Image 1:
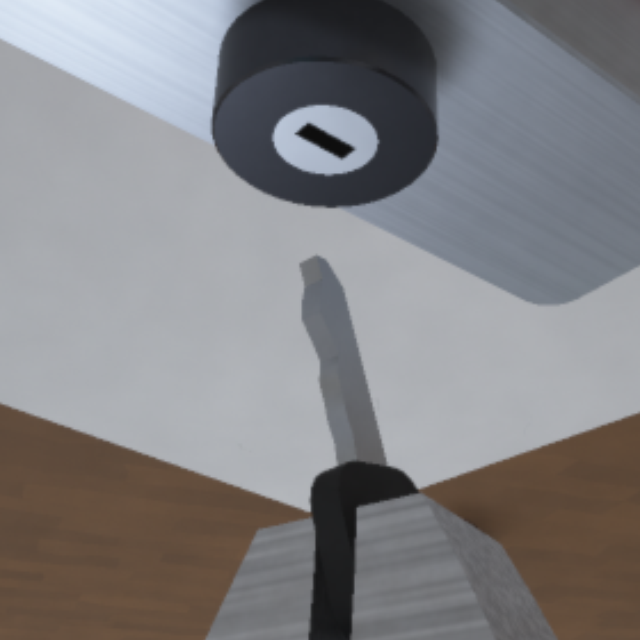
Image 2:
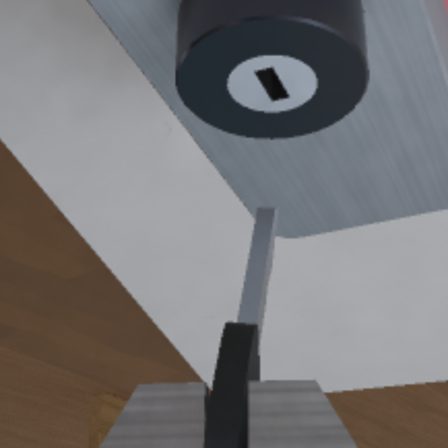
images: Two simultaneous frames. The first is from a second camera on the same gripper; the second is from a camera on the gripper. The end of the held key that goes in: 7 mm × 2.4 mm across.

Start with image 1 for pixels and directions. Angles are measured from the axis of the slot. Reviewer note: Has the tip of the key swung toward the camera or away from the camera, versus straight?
The tip has swung 8° toward the camera.
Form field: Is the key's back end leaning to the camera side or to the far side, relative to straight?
The back end leans 8° to the far side.
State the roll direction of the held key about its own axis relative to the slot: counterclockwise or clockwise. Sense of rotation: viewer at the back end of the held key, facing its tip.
Clockwise
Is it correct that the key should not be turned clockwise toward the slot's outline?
Yes
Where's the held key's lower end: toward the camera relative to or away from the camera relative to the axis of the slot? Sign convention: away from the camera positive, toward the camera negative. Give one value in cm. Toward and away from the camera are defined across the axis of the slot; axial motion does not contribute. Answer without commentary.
-0.3
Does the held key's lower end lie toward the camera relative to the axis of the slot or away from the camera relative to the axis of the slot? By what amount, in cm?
Toward, 0.3 cm
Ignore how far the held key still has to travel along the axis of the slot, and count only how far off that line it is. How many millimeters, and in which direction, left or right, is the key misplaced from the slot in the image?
1 mm, left
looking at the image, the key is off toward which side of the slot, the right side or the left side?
the left side
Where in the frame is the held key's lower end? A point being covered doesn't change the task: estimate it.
[312, 261]
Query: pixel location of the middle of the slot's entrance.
[325, 141]
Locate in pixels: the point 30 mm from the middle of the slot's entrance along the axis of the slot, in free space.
[317, 350]
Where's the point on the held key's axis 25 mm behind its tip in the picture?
[363, 473]
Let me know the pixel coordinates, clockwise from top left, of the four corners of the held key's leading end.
[299, 263], [316, 254], [326, 259], [309, 268]
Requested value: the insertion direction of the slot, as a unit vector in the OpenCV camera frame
[-0.02, -0.86, 0.51]
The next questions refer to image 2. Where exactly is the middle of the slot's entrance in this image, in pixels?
[272, 84]
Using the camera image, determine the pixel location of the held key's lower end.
[269, 211]
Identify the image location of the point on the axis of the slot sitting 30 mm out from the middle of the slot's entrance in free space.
[276, 267]
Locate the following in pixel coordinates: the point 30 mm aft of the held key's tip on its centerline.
[239, 392]
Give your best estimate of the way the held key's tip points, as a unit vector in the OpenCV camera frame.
[0.10, -0.70, 0.71]
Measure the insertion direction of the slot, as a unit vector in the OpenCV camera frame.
[-0.02, -0.86, 0.51]
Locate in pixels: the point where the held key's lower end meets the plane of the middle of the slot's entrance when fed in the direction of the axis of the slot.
[267, 96]
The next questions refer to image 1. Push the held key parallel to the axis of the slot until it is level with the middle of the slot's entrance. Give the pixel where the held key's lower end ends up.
[319, 126]
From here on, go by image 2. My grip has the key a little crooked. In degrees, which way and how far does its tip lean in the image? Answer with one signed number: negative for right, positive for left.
-7°
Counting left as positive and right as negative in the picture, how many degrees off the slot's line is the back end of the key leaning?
7°
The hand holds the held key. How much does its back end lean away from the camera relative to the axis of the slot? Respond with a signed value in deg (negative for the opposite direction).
-15
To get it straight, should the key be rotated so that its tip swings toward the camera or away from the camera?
Toward the camera
